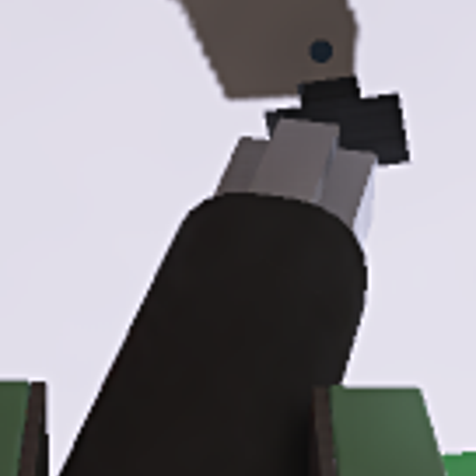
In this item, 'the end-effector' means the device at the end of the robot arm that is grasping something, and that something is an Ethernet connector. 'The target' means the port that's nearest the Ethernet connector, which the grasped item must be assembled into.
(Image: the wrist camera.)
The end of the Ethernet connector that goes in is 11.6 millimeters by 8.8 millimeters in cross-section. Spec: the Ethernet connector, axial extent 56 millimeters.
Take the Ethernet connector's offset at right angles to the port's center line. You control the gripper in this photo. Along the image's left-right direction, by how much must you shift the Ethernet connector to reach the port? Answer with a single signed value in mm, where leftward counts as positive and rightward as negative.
-2.3 mm
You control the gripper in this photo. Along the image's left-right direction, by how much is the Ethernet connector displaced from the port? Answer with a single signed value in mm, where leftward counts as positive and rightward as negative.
+2.3 mm
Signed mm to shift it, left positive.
-2.3 mm
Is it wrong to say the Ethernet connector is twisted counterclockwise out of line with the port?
Yes
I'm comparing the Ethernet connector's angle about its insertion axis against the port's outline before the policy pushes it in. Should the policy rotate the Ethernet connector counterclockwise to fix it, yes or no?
Yes.
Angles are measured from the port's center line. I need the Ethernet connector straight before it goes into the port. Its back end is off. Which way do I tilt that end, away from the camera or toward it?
Toward the camera.
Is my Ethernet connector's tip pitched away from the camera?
No.
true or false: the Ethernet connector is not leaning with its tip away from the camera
true
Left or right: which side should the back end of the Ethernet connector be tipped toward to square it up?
Right
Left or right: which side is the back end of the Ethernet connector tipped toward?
Left
